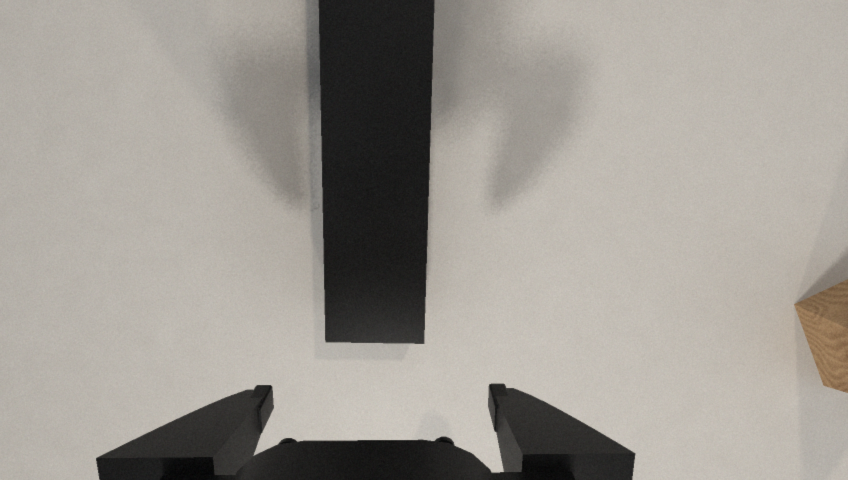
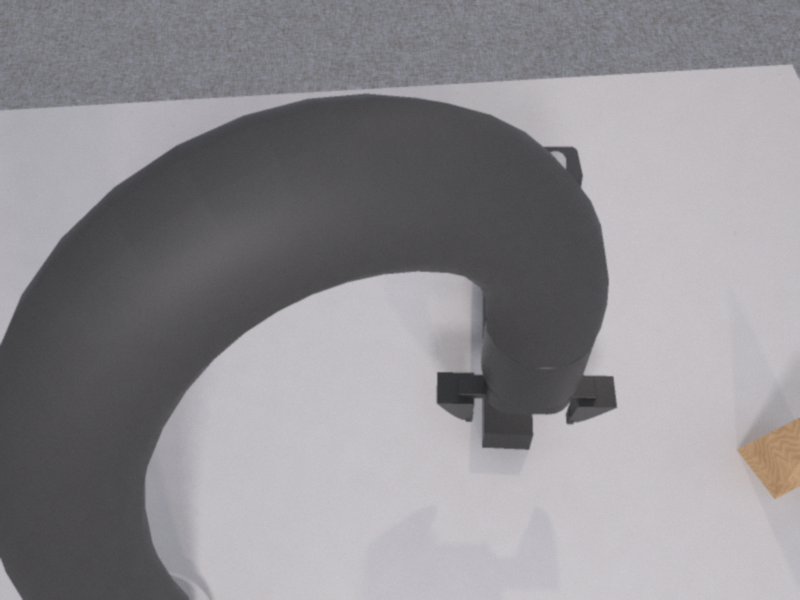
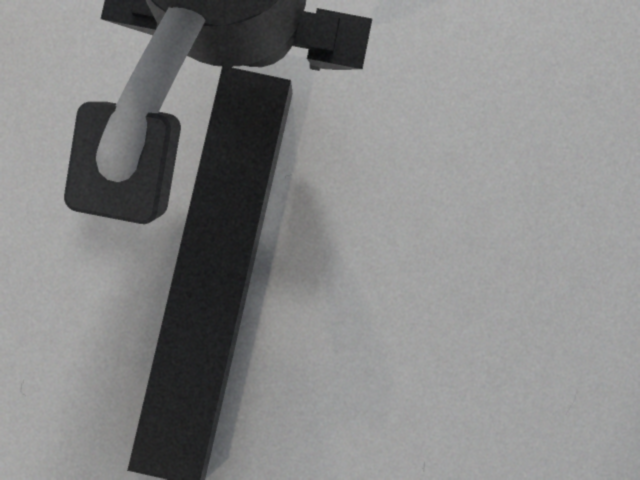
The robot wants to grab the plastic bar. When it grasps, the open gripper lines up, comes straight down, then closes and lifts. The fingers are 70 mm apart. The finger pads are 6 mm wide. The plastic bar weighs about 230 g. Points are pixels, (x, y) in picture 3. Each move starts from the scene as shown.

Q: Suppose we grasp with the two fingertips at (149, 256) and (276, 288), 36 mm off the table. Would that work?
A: No.

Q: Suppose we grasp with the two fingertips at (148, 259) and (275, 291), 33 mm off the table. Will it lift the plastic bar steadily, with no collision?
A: No

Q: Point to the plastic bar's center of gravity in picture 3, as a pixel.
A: (213, 273)
